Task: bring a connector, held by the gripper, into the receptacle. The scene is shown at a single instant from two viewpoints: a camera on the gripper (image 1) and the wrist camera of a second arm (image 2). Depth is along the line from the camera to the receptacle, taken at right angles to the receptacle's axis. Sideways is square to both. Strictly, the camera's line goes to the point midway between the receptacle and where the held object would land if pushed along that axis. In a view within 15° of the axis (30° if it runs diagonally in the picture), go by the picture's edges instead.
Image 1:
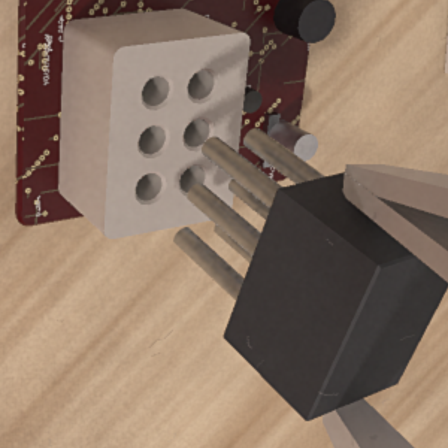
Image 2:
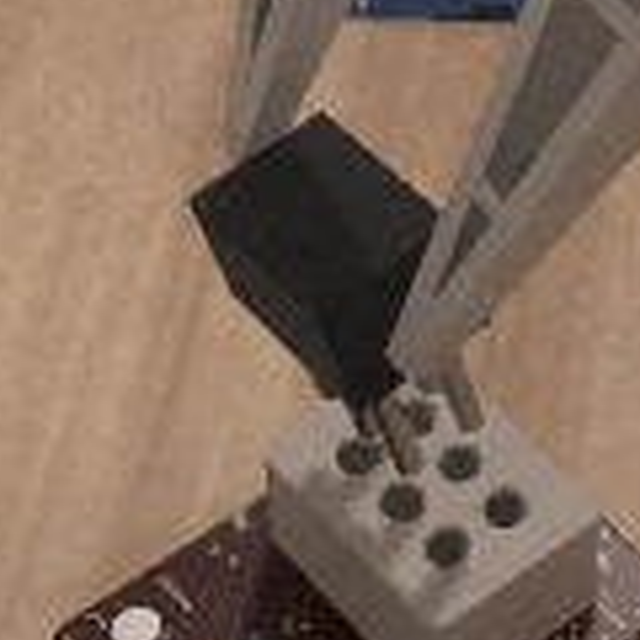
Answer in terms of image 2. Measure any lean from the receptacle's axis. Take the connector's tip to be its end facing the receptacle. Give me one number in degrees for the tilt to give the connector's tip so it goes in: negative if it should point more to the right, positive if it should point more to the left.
+14°
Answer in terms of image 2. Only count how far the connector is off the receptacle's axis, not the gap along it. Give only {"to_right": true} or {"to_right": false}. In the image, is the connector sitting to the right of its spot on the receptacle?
{"to_right": false}
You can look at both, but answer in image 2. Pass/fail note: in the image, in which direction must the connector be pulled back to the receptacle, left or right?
Right
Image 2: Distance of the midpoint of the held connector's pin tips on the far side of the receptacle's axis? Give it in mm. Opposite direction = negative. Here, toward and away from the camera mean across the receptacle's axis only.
+2.9
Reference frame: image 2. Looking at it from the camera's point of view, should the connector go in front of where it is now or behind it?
front
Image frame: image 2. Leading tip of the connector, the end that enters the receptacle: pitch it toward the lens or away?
Away
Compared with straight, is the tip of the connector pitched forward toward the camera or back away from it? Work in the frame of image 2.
The tip is pitched forward toward the camera.
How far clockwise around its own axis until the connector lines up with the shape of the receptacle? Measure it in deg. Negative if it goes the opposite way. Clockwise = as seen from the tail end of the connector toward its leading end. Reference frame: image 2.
-3
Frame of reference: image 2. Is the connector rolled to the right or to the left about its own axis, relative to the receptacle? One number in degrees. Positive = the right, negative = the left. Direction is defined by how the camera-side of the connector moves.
-3
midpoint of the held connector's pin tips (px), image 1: [216, 187]
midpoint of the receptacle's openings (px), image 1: [176, 137]
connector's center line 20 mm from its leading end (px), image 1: [320, 273]
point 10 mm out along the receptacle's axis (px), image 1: [214, 162]
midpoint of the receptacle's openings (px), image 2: [430, 481]
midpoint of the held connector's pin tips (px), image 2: [400, 405]
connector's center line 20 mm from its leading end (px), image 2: [348, 281]
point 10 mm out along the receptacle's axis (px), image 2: [427, 426]
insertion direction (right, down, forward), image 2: [-0.07, 0.68, 0.73]
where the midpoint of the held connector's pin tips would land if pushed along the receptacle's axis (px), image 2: [403, 461]
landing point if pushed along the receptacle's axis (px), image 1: [177, 160]
